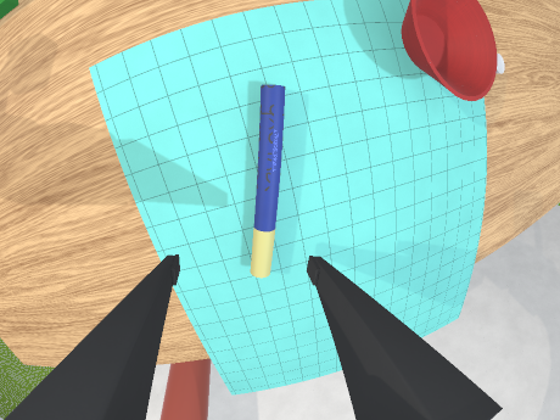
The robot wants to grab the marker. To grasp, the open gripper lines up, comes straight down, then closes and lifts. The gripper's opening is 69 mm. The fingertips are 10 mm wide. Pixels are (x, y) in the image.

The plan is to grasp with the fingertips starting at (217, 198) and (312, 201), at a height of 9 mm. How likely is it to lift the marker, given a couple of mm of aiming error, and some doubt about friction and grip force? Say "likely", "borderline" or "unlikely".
borderline
